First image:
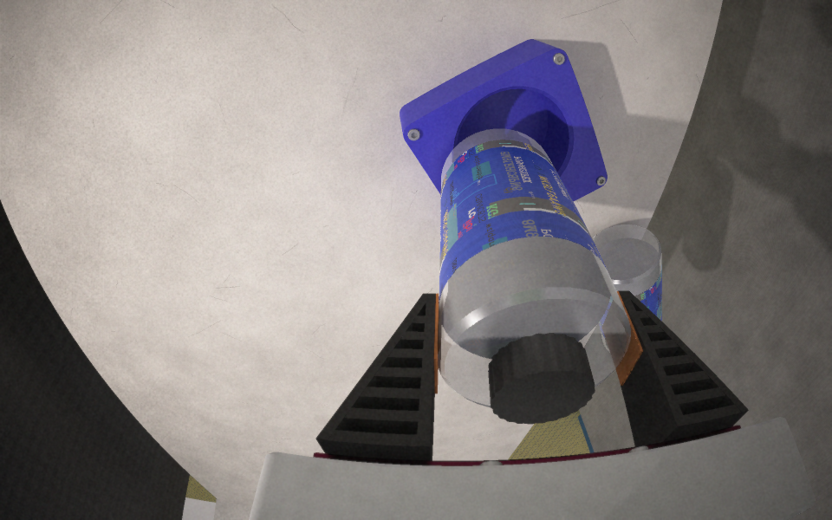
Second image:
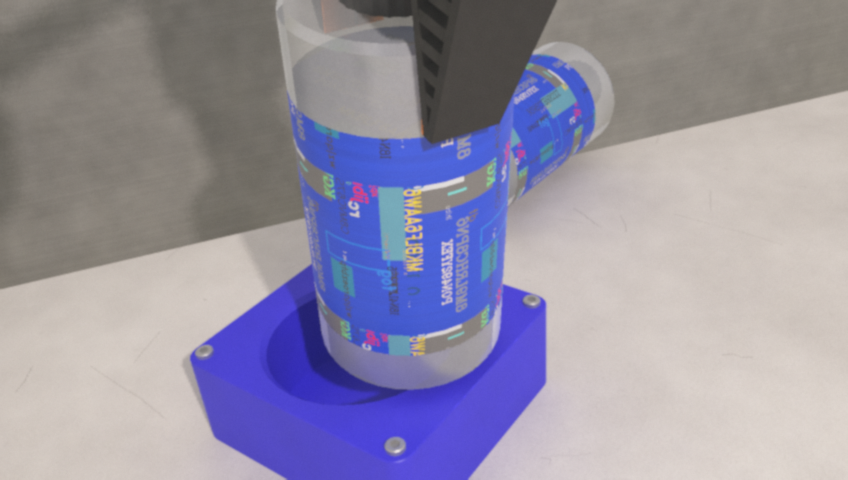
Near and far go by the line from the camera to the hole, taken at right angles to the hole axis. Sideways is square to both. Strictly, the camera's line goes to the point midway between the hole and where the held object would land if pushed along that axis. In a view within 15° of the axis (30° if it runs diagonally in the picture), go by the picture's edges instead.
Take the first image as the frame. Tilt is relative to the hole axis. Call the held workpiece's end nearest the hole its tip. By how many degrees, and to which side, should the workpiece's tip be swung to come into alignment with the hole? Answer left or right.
7 degrees, left
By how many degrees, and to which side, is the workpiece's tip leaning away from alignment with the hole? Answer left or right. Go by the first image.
7 degrees, right
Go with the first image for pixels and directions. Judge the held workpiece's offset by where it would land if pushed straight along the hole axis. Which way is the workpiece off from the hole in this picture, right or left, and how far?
Left, 18.0 mm
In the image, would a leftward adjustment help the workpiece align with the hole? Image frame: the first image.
No
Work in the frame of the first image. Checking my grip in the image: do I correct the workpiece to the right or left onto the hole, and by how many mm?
Right, 18.0 mm
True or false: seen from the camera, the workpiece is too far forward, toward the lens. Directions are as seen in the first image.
False
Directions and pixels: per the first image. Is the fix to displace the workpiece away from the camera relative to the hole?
No
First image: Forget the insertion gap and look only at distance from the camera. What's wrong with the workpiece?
Too far from the camera.
